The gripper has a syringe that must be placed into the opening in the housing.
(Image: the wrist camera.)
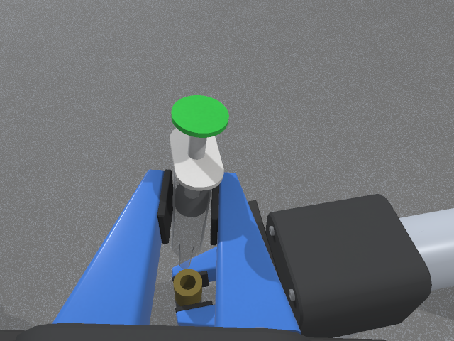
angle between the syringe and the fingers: 90°
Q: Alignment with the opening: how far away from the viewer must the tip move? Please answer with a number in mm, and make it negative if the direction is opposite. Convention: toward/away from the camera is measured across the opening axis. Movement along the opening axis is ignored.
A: 1
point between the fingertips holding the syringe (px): (192, 184)
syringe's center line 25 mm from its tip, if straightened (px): (183, 232)
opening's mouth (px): (187, 282)
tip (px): (184, 263)
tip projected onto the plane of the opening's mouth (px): (185, 284)
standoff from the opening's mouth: 21 mm
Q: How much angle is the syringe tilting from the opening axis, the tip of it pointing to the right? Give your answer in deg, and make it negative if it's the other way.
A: -4
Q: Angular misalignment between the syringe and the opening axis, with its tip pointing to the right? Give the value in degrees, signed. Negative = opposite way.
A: -4
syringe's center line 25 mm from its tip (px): (187, 233)
